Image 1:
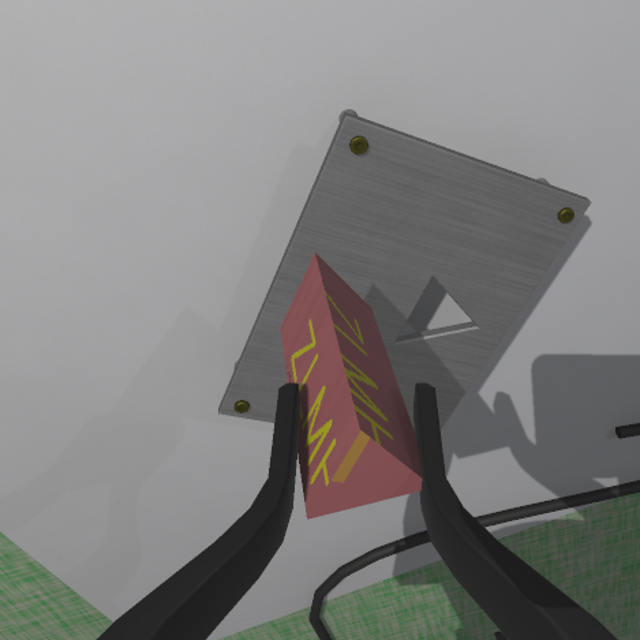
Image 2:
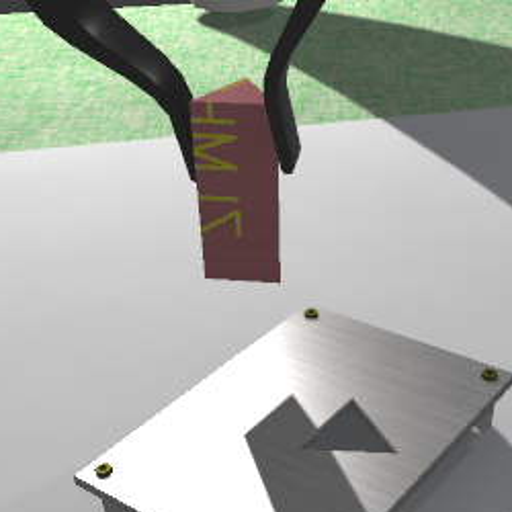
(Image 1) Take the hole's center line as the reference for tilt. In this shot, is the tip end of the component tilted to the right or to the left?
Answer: It's tilted to the left.
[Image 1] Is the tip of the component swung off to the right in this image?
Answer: No.
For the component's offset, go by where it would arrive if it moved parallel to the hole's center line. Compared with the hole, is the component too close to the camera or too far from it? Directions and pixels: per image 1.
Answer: Too close
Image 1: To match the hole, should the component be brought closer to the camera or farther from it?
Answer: Farther
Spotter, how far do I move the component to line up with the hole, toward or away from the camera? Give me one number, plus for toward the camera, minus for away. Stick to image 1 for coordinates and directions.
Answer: -40 mm
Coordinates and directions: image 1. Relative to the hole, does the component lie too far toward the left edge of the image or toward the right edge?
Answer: It lies too far toward the left edge.
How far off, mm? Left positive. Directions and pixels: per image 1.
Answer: 25 mm
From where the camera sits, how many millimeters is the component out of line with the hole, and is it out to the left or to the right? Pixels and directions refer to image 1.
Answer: 25 mm, to the left
